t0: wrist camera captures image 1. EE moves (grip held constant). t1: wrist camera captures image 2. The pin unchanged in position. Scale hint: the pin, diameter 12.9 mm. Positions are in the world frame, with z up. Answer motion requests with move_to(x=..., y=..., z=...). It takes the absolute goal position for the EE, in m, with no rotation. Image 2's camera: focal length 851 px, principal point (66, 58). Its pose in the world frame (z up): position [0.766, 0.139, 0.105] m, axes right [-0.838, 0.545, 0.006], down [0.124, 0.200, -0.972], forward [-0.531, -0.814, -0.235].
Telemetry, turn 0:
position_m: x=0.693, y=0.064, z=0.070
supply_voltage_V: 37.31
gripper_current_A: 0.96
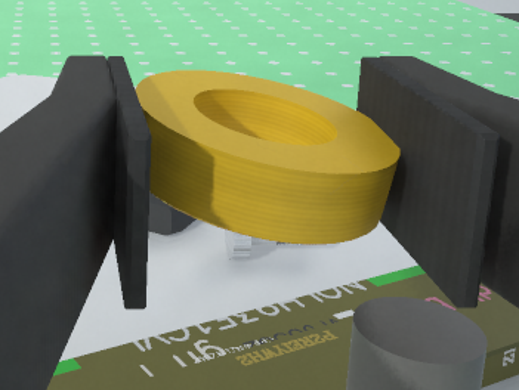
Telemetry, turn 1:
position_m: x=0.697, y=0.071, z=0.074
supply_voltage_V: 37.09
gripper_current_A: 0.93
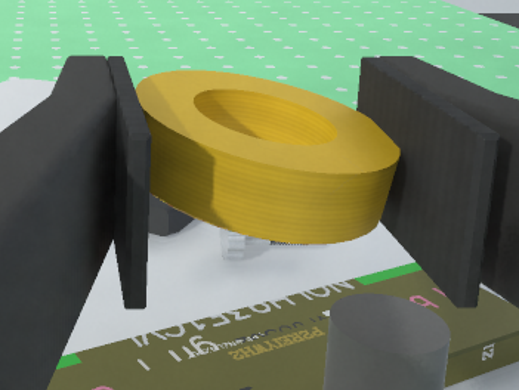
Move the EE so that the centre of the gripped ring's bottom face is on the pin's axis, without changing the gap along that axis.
move_to(x=0.682, y=0.080, z=0.074)
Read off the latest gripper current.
0.93 A
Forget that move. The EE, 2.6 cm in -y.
move_to(x=0.697, y=0.045, z=0.074)
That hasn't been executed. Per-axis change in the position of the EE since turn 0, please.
x=0.004, y=0.007, z=0.004
